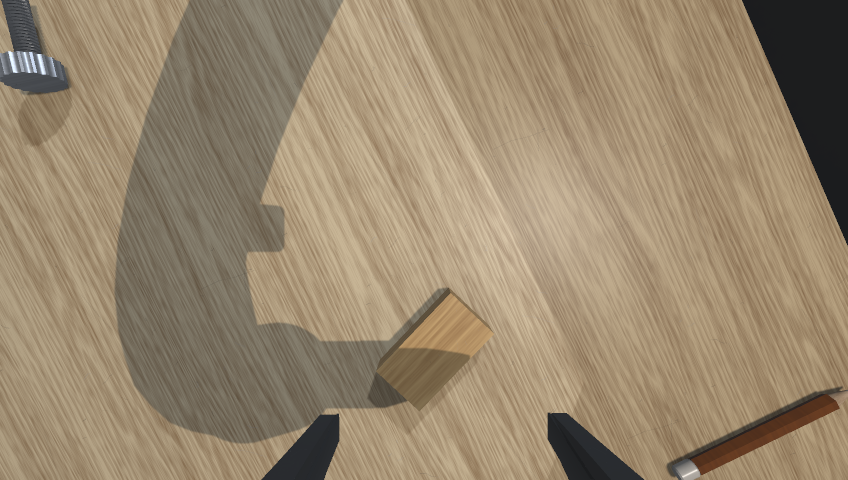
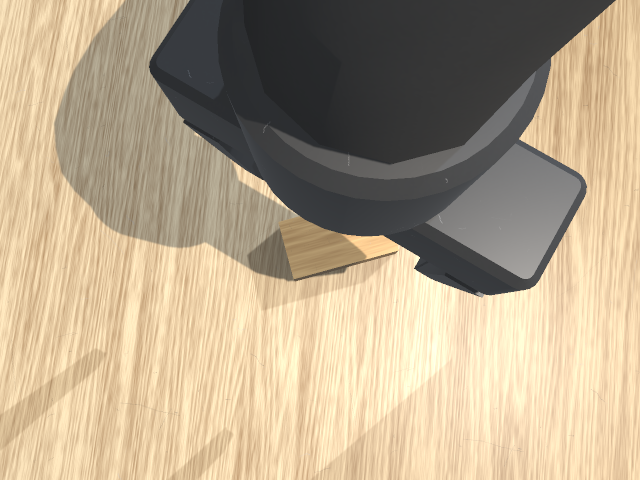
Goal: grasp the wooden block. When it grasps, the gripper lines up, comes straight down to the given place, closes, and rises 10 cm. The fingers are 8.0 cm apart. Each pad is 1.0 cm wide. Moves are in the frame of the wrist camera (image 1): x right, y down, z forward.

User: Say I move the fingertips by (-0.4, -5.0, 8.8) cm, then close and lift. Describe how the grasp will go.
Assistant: The fingers miss it, and close on air.

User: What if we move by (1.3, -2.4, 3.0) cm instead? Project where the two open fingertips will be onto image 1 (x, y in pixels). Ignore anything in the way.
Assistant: (381, 343) and (553, 342)

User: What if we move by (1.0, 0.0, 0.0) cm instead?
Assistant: (366, 426) and (574, 425)

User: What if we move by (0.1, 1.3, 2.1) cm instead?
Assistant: (353, 430) and (534, 429)

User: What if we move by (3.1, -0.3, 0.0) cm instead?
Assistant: (419, 418) and (627, 417)

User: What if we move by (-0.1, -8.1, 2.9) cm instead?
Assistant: (350, 220) and (523, 219)

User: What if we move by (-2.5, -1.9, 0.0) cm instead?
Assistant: (274, 376) and (482, 375)

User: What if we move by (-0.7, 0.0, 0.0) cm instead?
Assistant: (320, 426) and (528, 425)
